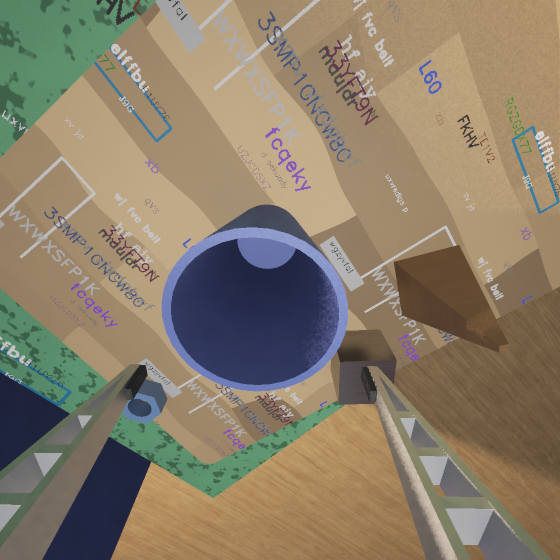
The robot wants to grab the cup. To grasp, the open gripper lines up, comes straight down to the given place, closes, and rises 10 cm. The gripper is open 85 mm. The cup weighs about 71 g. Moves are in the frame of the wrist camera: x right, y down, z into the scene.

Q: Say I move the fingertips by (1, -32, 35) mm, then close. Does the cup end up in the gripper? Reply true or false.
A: true

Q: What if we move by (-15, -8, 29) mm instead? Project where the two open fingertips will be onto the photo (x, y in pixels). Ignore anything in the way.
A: (141, 335) and (314, 337)

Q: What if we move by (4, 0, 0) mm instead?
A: (156, 369) and (370, 371)
